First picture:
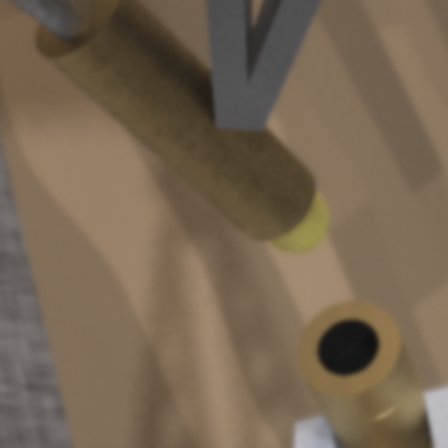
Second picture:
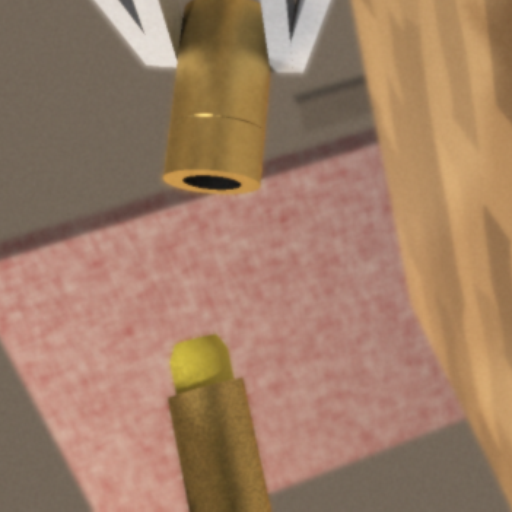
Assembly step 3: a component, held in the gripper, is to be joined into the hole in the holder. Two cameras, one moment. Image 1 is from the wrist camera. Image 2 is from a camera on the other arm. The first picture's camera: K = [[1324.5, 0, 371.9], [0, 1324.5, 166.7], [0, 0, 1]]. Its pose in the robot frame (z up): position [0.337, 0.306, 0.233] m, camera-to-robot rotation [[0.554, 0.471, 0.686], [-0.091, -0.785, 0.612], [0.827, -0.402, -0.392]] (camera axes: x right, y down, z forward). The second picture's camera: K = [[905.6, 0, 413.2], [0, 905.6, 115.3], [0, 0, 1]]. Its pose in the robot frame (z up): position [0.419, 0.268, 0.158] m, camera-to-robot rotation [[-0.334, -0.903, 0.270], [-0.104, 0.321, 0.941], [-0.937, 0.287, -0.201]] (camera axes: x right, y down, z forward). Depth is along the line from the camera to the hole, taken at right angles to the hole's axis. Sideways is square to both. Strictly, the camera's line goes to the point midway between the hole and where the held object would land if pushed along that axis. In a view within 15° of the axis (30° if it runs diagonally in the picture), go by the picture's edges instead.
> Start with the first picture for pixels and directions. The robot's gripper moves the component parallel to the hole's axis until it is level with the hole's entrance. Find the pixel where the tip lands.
(349, 320)

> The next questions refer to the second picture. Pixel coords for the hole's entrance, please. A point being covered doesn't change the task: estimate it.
(212, 182)

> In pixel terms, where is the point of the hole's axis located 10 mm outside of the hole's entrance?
(204, 259)

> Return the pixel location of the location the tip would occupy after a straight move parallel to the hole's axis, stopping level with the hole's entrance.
(211, 189)

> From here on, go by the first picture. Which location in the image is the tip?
(307, 230)

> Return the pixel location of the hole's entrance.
(348, 347)

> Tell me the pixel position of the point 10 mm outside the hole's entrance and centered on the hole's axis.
(327, 303)

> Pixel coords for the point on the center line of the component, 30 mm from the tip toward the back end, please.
(133, 66)

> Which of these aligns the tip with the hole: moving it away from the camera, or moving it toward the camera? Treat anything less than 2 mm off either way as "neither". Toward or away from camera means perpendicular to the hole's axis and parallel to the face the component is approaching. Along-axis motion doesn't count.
toward

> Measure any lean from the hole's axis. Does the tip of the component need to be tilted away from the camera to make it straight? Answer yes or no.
yes

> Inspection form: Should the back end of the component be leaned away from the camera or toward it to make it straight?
The back end should be leaned 8° toward the camera.

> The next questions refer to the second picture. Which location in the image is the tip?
(195, 339)
